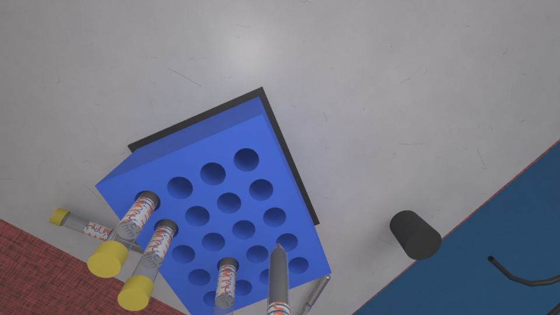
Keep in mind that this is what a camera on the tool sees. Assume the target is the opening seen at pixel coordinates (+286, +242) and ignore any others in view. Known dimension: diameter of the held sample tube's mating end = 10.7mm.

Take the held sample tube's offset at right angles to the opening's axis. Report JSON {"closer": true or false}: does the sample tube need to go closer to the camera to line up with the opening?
{"closer": false}
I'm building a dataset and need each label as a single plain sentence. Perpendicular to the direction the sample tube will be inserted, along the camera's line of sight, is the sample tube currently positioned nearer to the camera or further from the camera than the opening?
It is positioned nearer to the camera.
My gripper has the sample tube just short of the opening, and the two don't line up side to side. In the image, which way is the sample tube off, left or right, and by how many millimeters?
Left, 5 mm
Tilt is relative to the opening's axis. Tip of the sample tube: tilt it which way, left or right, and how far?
5° to the left
